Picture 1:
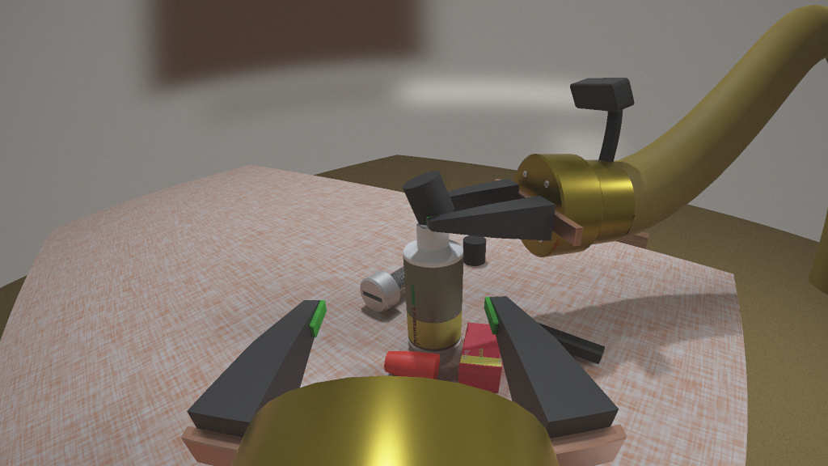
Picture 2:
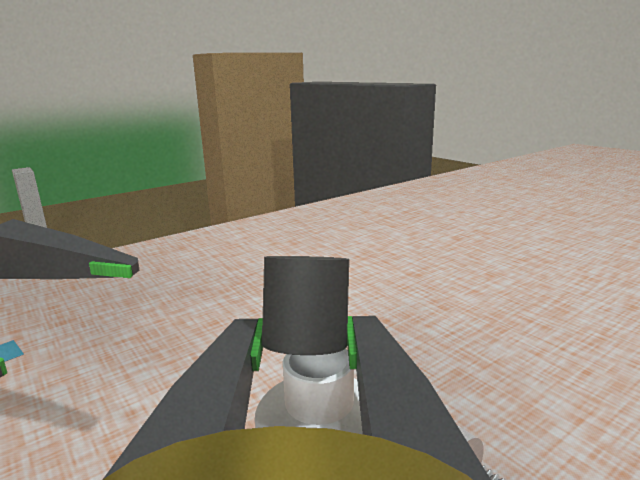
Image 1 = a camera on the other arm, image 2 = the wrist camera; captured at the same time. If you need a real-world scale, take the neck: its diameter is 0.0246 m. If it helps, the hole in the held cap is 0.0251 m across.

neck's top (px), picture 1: (432, 223)
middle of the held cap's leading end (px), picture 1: (436, 215)
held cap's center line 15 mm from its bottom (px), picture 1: (428, 197)
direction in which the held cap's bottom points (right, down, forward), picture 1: [0.39, 0.84, 0.39]
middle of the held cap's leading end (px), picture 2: (304, 345)
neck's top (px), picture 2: (318, 359)
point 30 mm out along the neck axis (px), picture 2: (315, 281)
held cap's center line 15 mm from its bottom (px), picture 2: (305, 300)
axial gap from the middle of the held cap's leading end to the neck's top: 7 mm
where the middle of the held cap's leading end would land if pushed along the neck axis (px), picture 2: (305, 363)
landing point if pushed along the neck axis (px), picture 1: (436, 224)
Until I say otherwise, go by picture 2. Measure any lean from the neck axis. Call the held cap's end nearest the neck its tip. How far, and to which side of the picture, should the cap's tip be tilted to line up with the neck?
3.6° to the right
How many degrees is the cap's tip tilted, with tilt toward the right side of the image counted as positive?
-3.6°
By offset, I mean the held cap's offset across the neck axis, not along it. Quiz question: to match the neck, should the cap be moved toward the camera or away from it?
Away from it
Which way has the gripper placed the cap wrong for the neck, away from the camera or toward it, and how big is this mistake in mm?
Toward the camera, 2 mm.
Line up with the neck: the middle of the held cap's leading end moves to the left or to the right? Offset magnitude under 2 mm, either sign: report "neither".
right
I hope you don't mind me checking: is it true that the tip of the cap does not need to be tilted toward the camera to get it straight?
Yes
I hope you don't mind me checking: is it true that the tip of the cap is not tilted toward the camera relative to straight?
No
